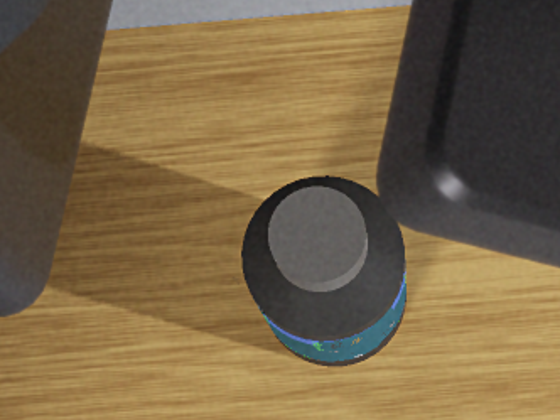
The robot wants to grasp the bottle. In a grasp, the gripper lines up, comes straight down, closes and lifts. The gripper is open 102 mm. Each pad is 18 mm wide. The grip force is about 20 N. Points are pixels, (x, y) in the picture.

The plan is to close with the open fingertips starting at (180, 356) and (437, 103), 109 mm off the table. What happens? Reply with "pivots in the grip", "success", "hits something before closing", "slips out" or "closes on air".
closes on air
